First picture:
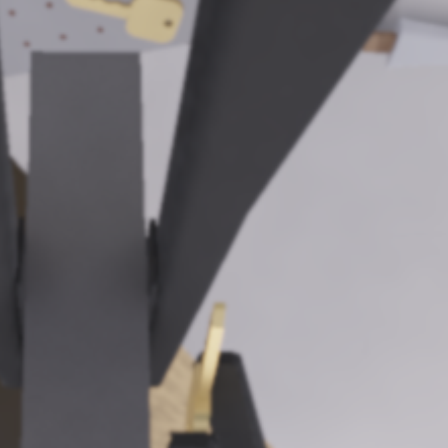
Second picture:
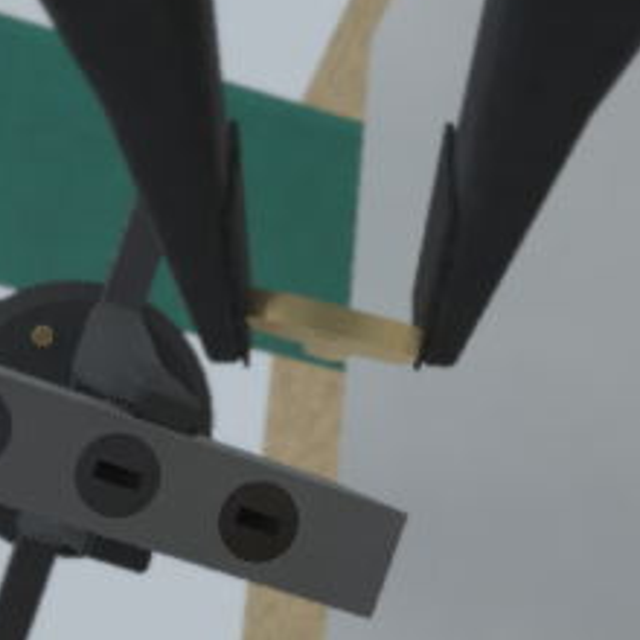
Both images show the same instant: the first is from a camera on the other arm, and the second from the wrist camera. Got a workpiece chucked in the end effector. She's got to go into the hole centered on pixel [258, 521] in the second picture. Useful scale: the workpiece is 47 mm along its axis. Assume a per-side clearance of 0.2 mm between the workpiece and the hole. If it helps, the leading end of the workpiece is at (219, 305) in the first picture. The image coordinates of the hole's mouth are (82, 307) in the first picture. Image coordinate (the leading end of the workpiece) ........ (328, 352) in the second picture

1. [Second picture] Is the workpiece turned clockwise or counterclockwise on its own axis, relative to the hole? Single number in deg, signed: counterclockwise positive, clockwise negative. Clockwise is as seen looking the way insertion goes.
+6
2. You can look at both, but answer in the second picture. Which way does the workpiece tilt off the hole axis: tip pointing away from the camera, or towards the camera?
Away
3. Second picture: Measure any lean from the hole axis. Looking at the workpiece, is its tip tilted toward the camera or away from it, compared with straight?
away
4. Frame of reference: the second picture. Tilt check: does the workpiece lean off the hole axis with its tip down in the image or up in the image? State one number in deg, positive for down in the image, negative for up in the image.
0
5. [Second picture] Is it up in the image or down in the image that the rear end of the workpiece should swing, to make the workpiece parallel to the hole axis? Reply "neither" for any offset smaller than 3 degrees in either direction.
neither
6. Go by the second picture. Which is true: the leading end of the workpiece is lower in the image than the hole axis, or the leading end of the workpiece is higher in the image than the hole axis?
Higher
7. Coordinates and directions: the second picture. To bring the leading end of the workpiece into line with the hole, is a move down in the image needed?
Yes
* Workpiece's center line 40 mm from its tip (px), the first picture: (195, 424)
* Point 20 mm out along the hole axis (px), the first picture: (80, 349)
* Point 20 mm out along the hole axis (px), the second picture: (292, 544)
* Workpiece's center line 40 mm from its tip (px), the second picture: (333, 326)
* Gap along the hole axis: 1.0 mm
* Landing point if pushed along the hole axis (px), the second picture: (326, 352)
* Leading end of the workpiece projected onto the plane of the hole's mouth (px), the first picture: (220, 303)
